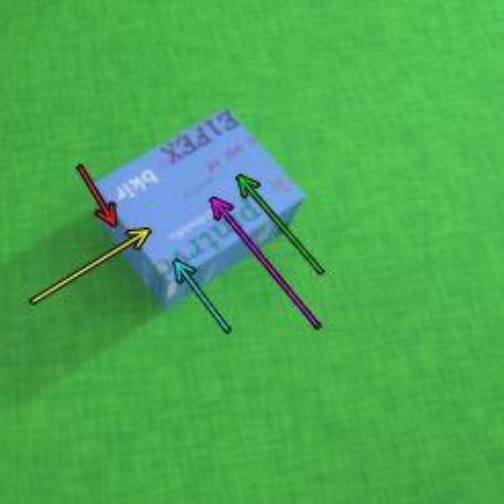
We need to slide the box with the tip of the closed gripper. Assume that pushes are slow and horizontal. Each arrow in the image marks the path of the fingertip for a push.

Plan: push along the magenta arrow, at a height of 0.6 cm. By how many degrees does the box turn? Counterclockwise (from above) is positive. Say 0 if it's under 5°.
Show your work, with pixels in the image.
The push goes from [317, 325] to [213, 199].
In the image, it goes mostly up.
The center of mass is at [195, 209]. Projected to the push's height, it's at [192, 219].
The push's line passes right of the center of mass.
Pushing up, right of the center of mass, turns it counterclockwise.
Answer: 25
